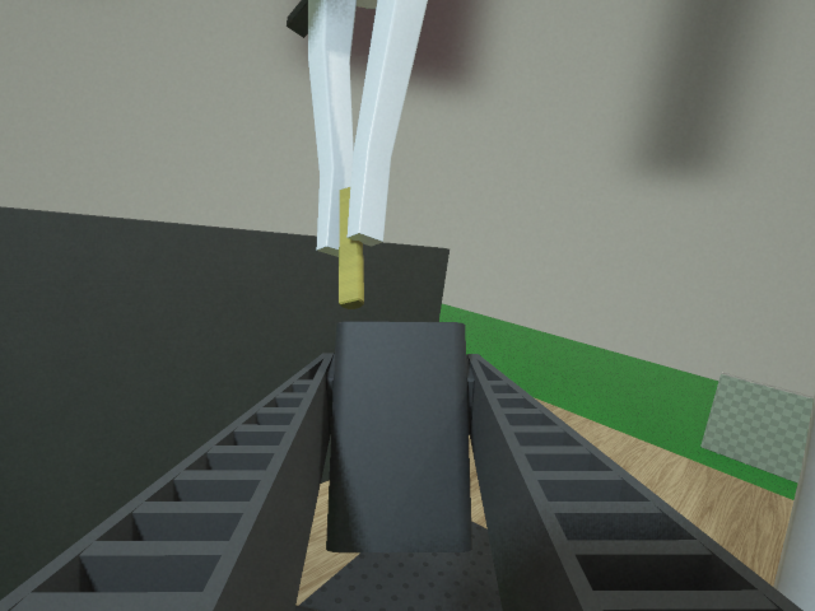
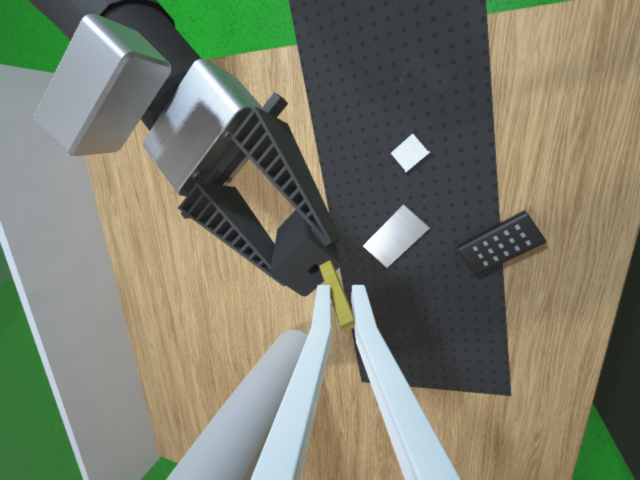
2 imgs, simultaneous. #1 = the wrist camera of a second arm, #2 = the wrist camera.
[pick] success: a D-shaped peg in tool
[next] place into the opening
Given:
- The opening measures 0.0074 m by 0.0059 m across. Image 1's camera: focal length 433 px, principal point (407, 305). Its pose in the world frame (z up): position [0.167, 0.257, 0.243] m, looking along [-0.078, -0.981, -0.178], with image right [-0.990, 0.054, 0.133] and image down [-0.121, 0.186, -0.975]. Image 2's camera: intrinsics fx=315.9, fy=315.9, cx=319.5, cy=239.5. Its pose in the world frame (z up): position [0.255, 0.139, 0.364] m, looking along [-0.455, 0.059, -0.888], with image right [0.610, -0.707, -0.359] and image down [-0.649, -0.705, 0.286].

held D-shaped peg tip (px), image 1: (351, 304)
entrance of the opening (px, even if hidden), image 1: (389, 335)
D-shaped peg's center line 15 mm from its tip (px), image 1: (351, 258)
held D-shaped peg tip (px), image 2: (326, 265)
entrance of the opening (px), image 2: (313, 269)
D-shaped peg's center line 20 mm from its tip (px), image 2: (335, 291)
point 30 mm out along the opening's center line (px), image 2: (315, 305)
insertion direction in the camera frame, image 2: [-0.04, -0.50, 0.87]
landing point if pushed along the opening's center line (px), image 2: (325, 256)
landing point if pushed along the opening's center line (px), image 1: (350, 334)
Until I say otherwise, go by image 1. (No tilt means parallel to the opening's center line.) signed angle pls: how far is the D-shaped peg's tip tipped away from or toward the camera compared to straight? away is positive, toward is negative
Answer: -11°
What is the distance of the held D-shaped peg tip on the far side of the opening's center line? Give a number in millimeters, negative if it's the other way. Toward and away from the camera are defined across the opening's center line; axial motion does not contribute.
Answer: -0.5
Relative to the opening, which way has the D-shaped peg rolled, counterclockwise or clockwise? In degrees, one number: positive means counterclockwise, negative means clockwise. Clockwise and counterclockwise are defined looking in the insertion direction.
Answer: -21
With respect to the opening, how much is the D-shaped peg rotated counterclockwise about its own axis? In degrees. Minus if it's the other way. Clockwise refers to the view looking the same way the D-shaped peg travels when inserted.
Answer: -21
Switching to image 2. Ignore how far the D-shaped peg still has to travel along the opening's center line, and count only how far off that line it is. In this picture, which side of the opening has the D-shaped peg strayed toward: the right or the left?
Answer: It has strayed toward the right.
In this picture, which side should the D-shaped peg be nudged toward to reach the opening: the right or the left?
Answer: It should be nudged toward the left.
